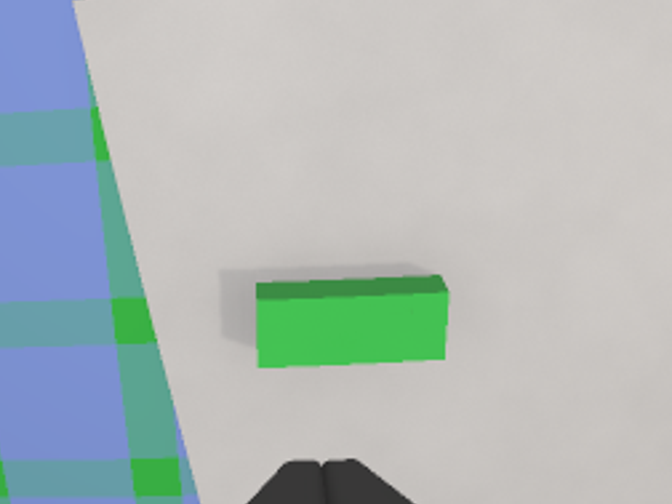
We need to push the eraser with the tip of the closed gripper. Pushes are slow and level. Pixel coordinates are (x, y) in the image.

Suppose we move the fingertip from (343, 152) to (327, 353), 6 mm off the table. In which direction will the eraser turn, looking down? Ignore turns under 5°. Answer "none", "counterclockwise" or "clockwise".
counterclockwise
